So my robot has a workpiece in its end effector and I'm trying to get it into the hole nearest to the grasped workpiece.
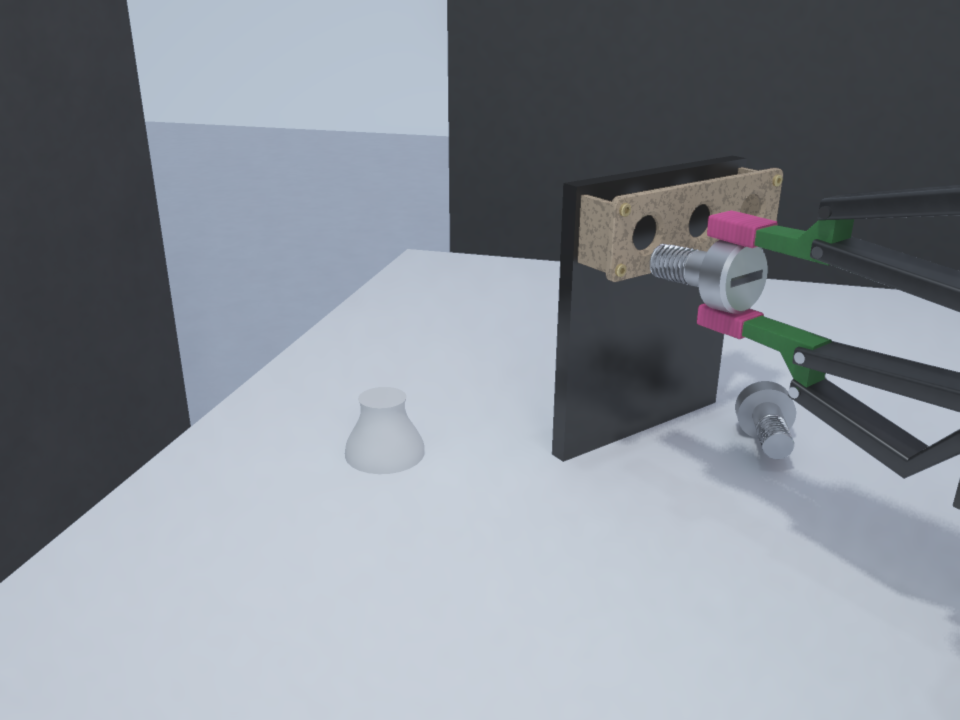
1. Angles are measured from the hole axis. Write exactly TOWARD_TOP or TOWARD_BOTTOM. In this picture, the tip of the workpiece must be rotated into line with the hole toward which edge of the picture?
TOWARD_TOP
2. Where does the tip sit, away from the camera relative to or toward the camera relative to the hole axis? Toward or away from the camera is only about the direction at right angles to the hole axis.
away
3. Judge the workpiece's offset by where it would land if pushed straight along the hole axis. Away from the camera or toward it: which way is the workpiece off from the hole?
away
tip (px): [660, 260]
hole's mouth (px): [648, 233]
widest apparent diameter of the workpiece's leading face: 32 px
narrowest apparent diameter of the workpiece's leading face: 21 px
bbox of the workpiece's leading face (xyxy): [649, 244, 671, 276]
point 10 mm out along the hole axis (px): [664, 238]
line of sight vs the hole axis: 49°
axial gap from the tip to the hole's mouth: 8.4 mm
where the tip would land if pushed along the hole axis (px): [647, 256]
